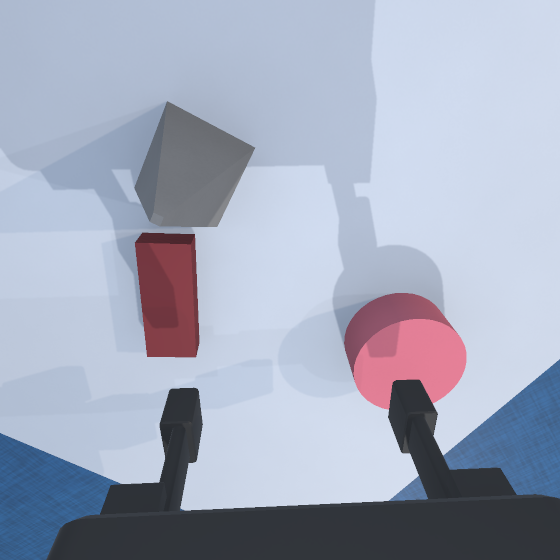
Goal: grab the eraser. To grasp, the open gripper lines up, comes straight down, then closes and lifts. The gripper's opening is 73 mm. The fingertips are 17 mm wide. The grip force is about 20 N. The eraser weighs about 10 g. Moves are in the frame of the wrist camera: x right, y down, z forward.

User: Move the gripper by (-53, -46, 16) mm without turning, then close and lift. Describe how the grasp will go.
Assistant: It's held firmly, and lifts cleanly.
